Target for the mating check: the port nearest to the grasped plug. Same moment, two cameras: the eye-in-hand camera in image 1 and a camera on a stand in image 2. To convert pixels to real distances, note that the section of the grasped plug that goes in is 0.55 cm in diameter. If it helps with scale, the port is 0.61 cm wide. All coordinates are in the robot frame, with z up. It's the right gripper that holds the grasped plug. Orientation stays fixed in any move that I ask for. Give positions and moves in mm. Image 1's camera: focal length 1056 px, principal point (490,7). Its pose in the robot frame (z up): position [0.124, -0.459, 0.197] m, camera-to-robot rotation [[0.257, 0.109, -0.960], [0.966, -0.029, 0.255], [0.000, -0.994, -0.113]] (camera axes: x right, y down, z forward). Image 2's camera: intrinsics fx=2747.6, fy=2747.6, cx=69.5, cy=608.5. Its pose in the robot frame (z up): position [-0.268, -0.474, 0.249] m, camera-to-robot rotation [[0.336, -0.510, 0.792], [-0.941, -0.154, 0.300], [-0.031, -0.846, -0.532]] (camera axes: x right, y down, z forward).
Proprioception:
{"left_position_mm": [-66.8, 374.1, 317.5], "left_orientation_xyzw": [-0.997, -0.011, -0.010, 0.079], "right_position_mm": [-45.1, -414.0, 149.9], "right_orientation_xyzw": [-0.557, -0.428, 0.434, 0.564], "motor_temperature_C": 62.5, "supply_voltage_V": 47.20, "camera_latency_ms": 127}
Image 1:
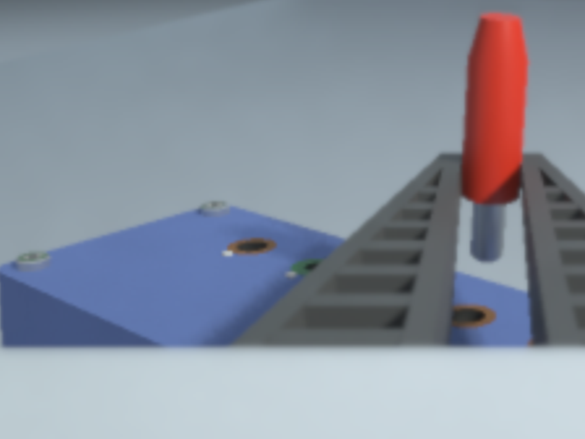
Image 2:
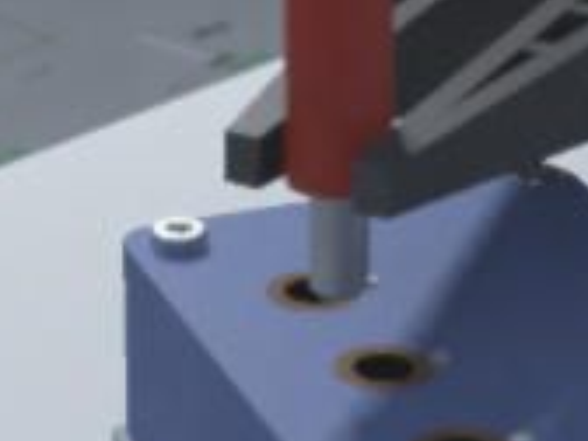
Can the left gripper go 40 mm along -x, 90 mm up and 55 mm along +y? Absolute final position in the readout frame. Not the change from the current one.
[-106.8, 429.1, 407.5]

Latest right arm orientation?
[-0.557, -0.428, 0.434, 0.564]
